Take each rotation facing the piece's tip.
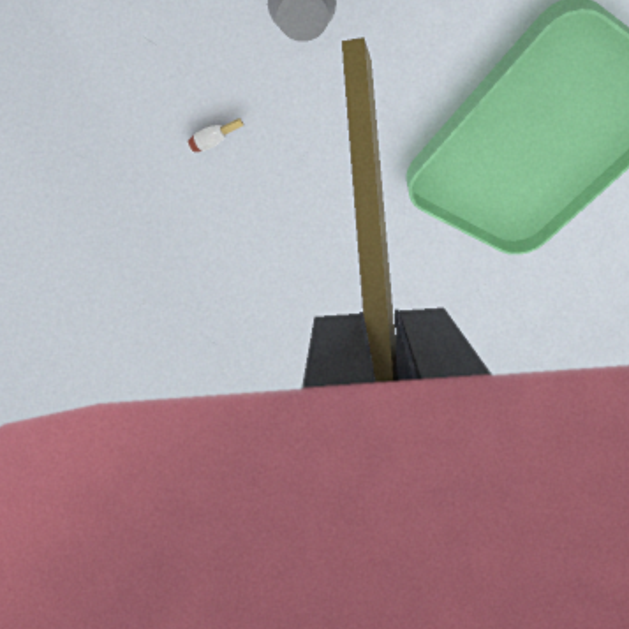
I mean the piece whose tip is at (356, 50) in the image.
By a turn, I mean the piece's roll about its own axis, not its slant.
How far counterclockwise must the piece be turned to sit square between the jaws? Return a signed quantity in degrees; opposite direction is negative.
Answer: 11
